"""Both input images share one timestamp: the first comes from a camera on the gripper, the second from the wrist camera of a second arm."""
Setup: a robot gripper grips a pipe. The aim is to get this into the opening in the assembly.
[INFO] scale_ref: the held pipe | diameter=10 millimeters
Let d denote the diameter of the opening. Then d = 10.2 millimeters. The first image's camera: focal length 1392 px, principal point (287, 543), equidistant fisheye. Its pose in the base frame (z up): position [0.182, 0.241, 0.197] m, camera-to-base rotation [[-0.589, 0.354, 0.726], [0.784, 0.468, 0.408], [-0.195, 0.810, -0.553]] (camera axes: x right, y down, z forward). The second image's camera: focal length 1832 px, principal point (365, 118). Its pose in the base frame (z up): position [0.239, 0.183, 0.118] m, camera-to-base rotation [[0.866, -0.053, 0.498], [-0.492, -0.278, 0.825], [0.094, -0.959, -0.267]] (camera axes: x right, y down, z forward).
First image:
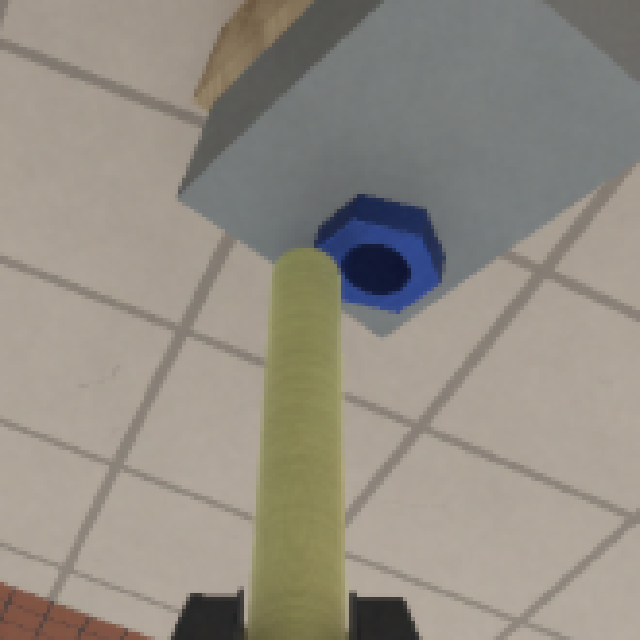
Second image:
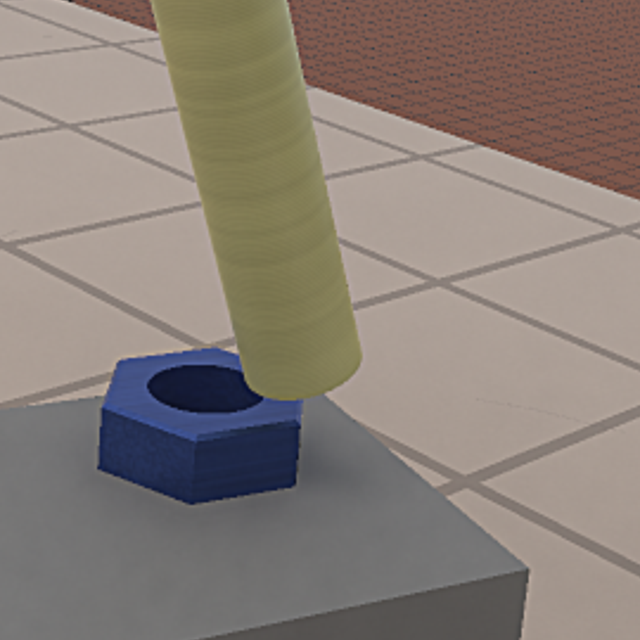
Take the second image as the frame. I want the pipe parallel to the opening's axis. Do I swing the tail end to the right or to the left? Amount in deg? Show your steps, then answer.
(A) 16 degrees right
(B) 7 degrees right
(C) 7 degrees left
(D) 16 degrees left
Tip at (303, 364)
30 mm back along its center line: (228, 40)
If it were straight, that would be at (336, 11)
The difference has a component of 104.8 px to the left
At about 12.97 px/mm, that's 104.8 / 12.97 = 8.1 mm
Its tail end leans asin(8.1 / 30) = 16° that way, so its tip points to the right
=> A
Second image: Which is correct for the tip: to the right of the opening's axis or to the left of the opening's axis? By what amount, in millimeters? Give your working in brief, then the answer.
Tip at (303, 364), opening at (206, 388)
Gap along the axis ≈ 5.2 mm
Pushed straight in, it lands at (298, 421)
Its miss has a component of 94.0 px to the right
Scale that way ≈ 11.78 px/mm
Offset = 94.0 / 11.78 = 8.0 mm
=> right, 8.0 mm
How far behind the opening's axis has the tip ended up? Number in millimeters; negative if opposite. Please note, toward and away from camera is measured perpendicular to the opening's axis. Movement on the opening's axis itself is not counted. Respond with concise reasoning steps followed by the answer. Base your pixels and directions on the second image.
The second image: tip at (303, 364), opening at (206, 388)
The first image: tip at (305, 278), opening at (376, 269)
Let g be the gap along the axis, d the offset away from the second image's camera, and s the offset to the right in the second image
s ≈ 8.0 mm
In the second image it looks 2.5 mm out along the axis: 0.91 g + 0.41 d - 0.01 s = 2.5
In the first image it looks -9.5 mm across the axis (right is positive): 0.52 d - 0.86 s = -9.5
Solving: g = 5.1 mm, d = -5.0 mm
=> -5.0
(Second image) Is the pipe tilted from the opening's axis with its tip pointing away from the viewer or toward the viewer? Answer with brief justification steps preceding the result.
If it were straight, the pipe would be seen about 67° from end-on
It's seen about 56° from end-on
Its tail end leans 67 - 56 = 11° toward the viewer, so its tip points away from the viewer
=> away
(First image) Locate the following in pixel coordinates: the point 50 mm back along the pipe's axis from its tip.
(300, 488)
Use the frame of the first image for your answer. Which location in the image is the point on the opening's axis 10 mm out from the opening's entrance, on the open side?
(365, 318)
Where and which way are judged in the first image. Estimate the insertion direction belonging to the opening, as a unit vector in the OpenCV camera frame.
[0.20, -0.81, 0.55]
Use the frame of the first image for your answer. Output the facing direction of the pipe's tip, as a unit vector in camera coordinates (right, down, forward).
[0.02, -0.63, 0.78]
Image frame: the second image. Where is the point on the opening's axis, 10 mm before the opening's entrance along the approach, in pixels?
(215, 280)
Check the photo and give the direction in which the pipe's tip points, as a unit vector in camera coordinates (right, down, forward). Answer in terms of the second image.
[0.17, 0.88, 0.45]
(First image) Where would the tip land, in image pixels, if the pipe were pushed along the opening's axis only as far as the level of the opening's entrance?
(312, 254)
